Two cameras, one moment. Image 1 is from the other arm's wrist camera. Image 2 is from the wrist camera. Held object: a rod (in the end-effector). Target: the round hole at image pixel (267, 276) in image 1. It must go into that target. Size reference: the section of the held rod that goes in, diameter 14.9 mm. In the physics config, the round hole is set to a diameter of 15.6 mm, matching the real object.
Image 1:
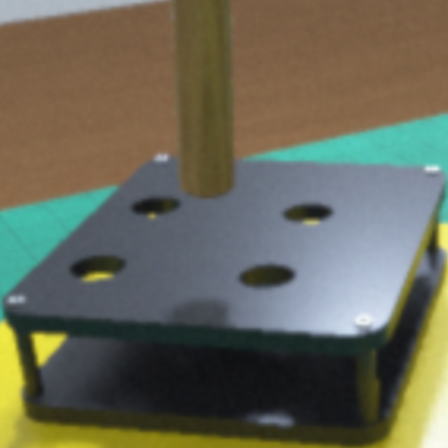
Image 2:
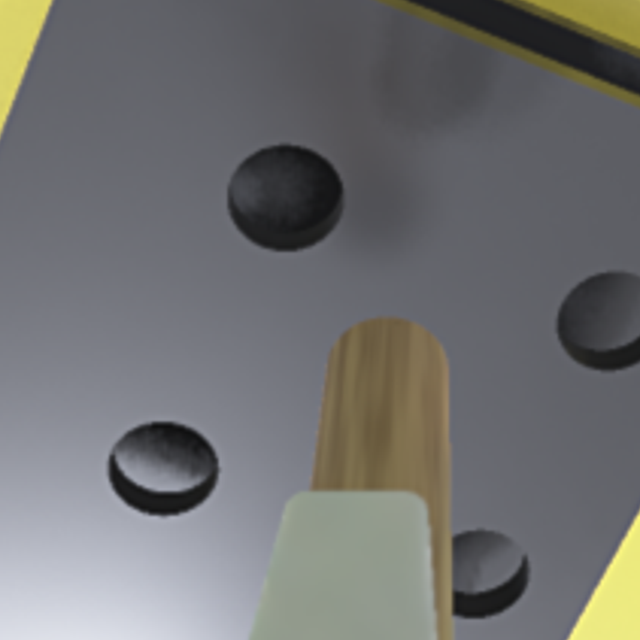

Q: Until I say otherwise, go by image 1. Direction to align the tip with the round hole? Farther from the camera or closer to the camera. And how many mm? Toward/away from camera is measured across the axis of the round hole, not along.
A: Closer, 12 mm
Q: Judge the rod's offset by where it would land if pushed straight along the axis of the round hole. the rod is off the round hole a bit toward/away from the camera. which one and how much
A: away, 12 mm
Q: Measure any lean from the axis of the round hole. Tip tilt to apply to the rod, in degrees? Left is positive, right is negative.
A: -4°
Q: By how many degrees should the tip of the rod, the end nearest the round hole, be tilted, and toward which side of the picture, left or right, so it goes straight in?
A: 4° to the right
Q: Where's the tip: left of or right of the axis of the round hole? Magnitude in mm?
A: Left, 14 mm
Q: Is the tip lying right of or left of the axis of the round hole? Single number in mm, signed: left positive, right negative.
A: 14
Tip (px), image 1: (207,190)
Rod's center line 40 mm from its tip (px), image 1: (202,42)
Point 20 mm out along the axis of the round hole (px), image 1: (261,207)
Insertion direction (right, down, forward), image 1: [0.02, 0.88, 0.48]
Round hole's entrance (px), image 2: (285,198)
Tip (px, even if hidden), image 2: (387,365)
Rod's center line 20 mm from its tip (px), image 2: (382,458)
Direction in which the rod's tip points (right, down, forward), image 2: [0.00, -0.30, 0.95]
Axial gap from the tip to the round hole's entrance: 21 mm
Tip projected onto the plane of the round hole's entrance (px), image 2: (381,283)
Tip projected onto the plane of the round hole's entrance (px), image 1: (215,262)
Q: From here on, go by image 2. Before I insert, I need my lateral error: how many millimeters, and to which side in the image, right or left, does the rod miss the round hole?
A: 13 mm, right
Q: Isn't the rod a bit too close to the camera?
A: No
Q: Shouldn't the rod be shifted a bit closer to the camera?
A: Yes
